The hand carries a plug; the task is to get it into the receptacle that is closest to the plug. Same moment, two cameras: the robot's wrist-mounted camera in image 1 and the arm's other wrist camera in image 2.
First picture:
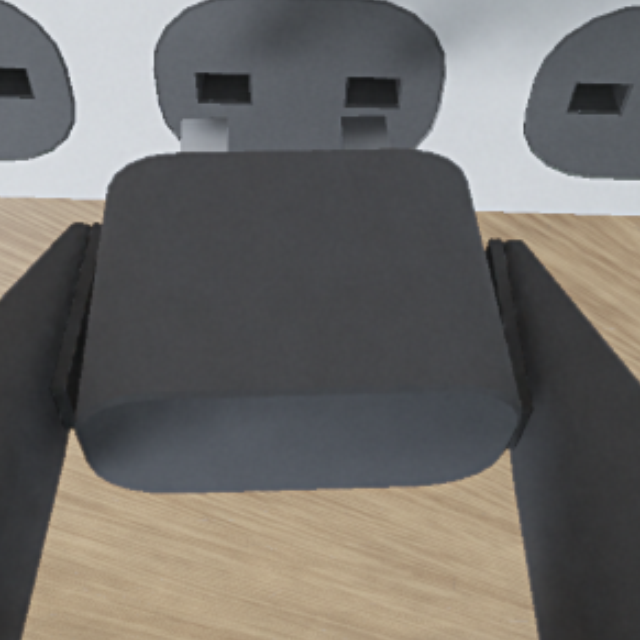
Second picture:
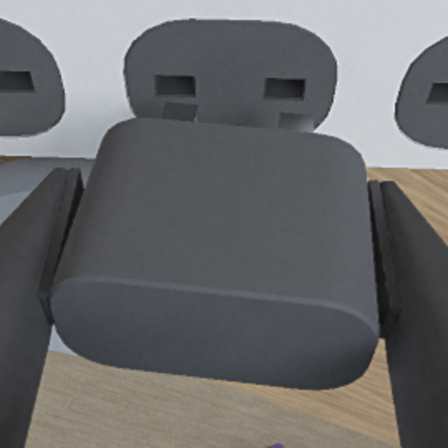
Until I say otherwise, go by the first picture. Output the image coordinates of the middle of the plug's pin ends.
(283, 124)

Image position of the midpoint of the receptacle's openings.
(298, 90)

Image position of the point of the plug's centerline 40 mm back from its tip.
(296, 386)

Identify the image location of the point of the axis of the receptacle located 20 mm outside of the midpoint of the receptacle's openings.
(294, 191)

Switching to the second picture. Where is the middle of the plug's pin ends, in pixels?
(238, 114)

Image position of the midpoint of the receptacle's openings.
(229, 88)

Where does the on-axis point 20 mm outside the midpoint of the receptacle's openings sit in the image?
(226, 164)

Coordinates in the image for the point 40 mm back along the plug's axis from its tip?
(215, 296)

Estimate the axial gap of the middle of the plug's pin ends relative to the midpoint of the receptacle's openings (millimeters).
7 mm

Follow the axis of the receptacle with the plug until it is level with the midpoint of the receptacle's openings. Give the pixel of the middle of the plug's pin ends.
(239, 88)

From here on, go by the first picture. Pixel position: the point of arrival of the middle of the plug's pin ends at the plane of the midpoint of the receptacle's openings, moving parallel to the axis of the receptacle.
(285, 90)

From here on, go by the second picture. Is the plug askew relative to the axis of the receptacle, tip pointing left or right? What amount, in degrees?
Right, 4°

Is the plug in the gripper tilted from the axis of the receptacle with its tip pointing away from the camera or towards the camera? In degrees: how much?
Away, 3°

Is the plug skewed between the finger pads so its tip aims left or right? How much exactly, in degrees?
Right, 4°

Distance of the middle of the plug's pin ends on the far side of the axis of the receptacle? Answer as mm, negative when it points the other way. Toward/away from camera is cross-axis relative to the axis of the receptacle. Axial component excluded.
0

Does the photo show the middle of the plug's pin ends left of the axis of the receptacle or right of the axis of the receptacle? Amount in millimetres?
Right, 2 mm

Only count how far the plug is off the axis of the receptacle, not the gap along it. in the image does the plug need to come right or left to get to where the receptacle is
left

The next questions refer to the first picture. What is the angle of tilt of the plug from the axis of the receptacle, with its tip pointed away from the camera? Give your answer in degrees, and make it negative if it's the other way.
-3

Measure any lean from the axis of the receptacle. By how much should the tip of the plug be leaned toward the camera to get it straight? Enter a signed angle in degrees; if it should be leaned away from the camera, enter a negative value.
-3°
